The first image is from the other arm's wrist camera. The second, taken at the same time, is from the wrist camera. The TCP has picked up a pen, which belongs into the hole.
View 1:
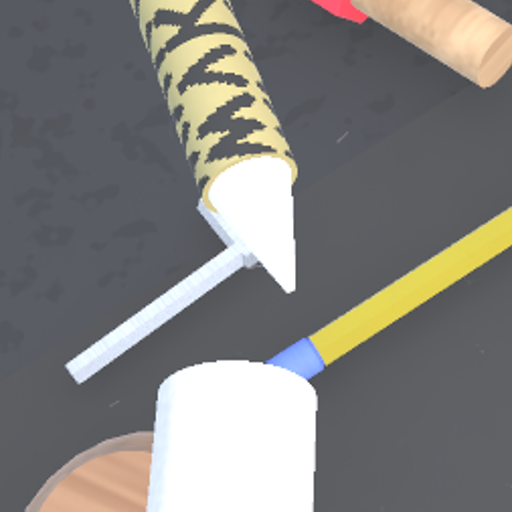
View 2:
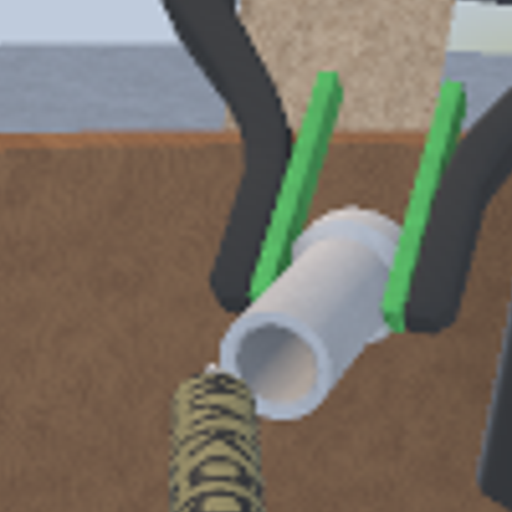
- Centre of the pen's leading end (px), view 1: (290, 289)
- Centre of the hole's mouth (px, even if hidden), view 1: (237, 397)
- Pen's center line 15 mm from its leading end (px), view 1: (232, 140)
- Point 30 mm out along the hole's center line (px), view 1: (258, 78)
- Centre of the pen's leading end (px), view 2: (212, 367)
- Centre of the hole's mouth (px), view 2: (274, 366)
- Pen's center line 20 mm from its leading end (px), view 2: (215, 453)
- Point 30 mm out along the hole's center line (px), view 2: (168, 488)
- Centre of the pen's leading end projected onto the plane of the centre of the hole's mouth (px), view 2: (238, 339)
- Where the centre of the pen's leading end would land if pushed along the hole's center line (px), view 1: (286, 382)
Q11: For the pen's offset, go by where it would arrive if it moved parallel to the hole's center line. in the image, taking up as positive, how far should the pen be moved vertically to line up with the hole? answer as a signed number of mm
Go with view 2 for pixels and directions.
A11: -2.5 mm
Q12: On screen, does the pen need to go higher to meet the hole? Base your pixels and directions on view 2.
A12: No
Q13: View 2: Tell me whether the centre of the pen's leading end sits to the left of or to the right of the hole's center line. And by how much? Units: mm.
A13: 3.9 mm left
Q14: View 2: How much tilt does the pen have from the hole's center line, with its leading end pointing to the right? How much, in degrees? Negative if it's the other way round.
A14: -21
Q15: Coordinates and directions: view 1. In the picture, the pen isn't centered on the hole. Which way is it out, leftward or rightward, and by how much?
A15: Rightward, 3.6 mm
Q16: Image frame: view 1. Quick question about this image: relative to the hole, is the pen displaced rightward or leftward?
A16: It's displaced rightward.
